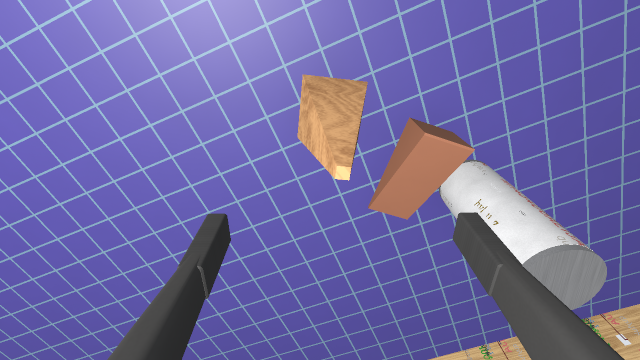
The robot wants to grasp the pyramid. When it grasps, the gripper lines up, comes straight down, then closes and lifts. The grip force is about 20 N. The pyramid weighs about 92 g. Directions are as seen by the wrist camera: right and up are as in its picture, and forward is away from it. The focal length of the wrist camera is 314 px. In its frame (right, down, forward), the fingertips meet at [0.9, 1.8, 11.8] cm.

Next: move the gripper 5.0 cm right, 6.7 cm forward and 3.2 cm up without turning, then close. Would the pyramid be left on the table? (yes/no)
yes

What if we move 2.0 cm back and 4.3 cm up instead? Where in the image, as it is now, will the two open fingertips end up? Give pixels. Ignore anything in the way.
[210, 98] and [482, 98]

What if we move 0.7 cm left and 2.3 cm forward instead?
[228, 219] and [418, 218]

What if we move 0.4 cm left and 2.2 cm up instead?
[217, 168] and [442, 167]
